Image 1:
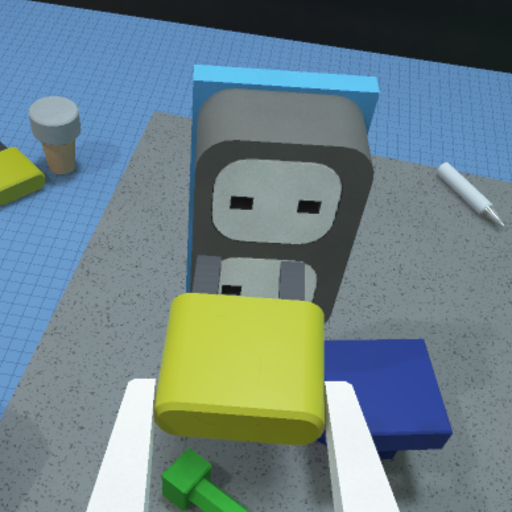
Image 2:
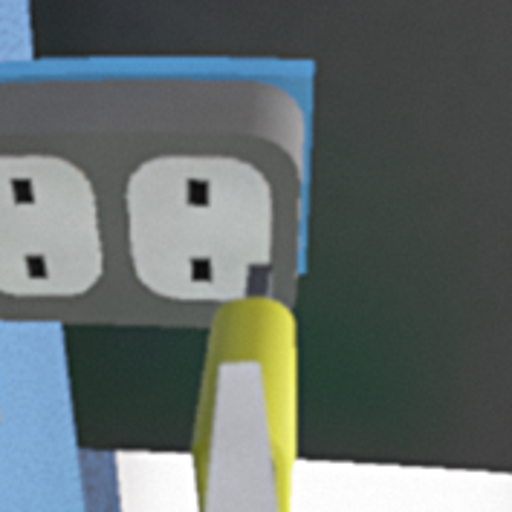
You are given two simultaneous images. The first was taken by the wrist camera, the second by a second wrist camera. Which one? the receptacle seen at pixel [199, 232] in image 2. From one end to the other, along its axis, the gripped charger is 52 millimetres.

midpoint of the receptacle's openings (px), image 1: (275, 205)
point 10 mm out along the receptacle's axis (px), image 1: (276, 226)
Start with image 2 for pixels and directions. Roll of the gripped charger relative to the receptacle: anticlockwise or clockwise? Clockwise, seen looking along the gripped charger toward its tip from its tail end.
anticlockwise
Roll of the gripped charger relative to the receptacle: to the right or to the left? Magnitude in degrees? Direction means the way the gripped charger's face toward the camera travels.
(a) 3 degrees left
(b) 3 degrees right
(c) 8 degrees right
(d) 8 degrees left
a
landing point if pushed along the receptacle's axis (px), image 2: (274, 196)
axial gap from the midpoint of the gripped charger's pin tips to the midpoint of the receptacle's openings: 45 mm
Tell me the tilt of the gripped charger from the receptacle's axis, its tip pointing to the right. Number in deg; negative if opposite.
0
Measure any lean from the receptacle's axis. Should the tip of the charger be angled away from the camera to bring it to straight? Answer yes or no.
no
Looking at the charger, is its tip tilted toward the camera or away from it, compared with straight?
away
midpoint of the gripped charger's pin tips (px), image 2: (262, 324)
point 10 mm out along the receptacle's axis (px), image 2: (194, 258)
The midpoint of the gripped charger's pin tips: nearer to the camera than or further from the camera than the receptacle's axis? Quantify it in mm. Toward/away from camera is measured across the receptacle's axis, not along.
13 mm nearer
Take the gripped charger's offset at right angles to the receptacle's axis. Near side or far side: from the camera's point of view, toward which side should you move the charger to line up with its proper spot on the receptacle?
Far side
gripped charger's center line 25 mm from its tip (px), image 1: (245, 335)
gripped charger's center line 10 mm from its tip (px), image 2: (259, 357)
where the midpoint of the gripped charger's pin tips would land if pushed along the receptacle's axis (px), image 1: (248, 157)
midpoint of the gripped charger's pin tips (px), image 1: (250, 263)
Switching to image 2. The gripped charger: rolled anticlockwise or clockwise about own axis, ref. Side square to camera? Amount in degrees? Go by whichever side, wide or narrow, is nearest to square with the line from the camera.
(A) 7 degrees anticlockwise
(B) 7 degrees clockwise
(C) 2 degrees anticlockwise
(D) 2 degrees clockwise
A
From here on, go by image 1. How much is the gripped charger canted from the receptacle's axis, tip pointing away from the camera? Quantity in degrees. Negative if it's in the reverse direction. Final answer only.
+1
